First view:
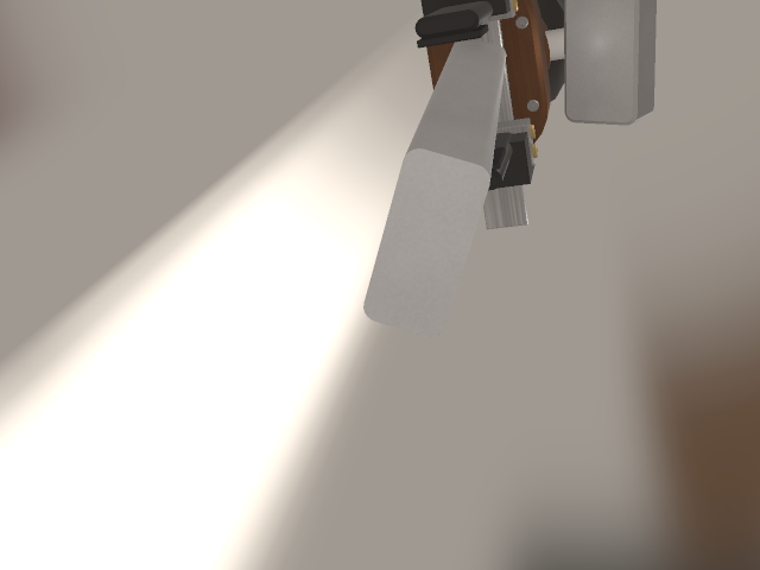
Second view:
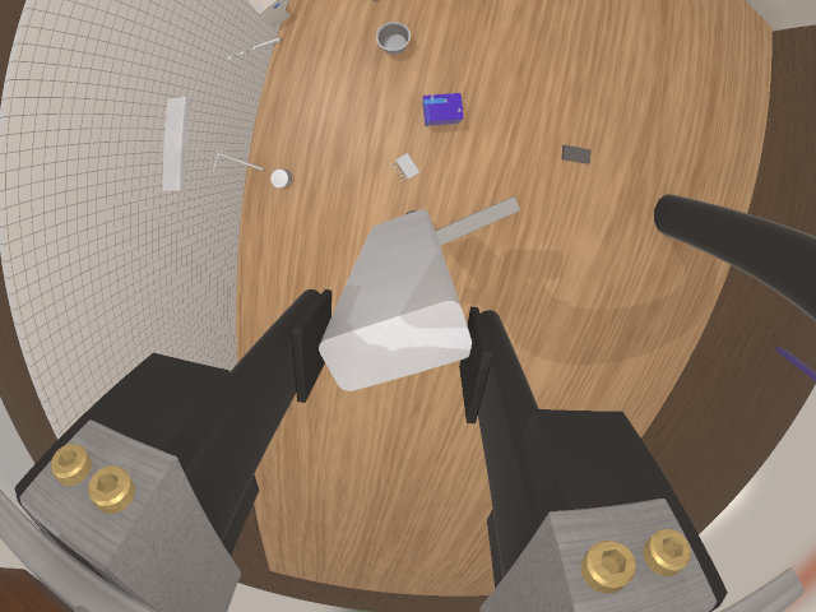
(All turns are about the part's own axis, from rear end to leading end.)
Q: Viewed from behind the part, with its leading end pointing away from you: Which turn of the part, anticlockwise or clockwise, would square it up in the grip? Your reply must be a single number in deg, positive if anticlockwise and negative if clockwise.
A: -25

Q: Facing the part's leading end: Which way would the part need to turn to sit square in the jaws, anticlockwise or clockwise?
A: Anticlockwise
